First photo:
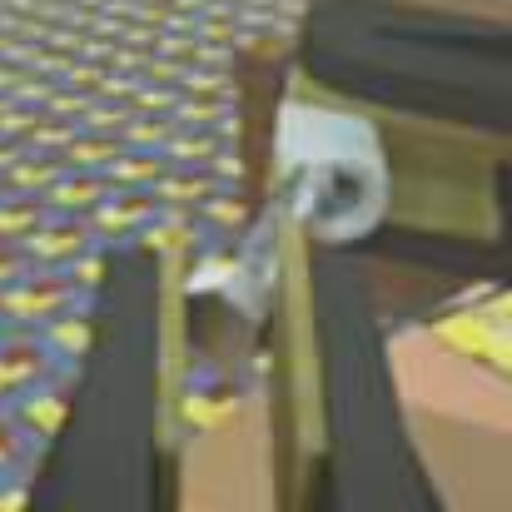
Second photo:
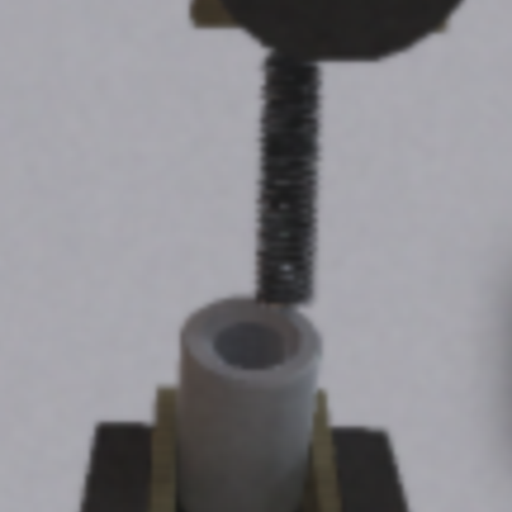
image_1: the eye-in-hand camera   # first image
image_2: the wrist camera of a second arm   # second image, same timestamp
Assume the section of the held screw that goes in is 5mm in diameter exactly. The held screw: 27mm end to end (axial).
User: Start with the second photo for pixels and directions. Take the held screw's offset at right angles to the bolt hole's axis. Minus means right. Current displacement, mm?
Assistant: -2.3 mm

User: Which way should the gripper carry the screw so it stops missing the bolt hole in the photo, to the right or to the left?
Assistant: It should carry it to the left.

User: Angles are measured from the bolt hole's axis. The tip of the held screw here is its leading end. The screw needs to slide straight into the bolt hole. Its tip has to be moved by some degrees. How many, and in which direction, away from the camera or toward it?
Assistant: 21 degrees, away from the camera.

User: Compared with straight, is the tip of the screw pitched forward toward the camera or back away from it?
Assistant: The tip is pitched forward toward the camera.

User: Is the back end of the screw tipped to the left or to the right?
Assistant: left

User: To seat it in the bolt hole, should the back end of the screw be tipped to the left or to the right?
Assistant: right

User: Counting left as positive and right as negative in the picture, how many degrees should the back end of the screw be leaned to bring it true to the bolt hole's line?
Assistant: -4°

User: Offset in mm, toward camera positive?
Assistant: -3.6 mm

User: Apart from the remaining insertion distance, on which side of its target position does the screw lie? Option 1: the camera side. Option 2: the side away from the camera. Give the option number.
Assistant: 2
